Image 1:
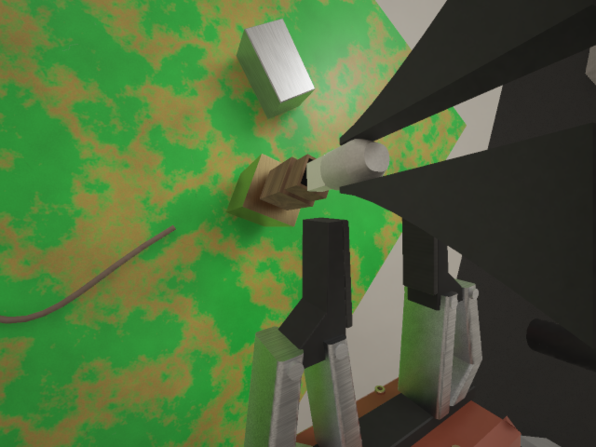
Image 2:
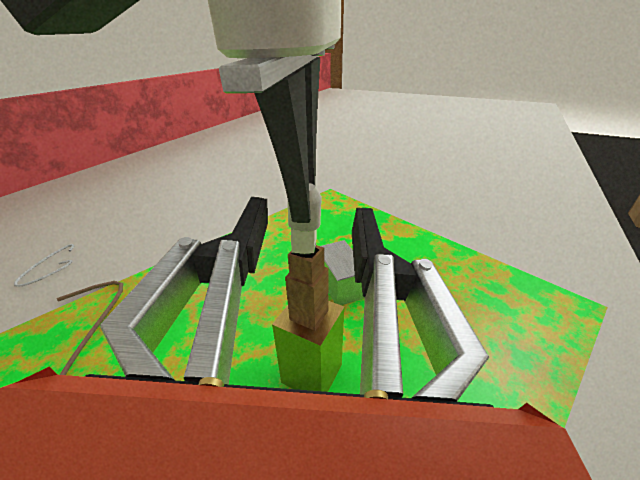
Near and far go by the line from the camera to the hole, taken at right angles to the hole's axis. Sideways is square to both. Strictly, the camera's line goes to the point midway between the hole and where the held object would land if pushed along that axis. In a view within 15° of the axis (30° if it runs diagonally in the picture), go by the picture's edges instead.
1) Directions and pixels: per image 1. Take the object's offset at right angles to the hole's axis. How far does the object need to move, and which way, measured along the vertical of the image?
1.2 mm toward the top

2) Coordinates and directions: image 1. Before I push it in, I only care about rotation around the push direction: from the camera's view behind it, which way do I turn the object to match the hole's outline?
Clockwise

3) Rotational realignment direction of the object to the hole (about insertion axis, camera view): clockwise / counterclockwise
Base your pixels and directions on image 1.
clockwise

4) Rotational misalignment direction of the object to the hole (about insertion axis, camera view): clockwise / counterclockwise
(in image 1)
counterclockwise

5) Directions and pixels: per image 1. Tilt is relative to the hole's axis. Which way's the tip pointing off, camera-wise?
Toward the camera.

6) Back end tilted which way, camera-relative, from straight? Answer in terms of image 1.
Away from the camera.

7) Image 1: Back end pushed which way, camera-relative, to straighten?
Toward the camera.

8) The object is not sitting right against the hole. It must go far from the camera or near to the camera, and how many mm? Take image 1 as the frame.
Far from the camera, by 1.1 mm.

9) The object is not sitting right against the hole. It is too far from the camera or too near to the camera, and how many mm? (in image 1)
Too near to the camera, by 1.1 mm.

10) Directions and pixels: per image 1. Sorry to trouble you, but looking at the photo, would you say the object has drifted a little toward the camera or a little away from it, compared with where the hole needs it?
toward
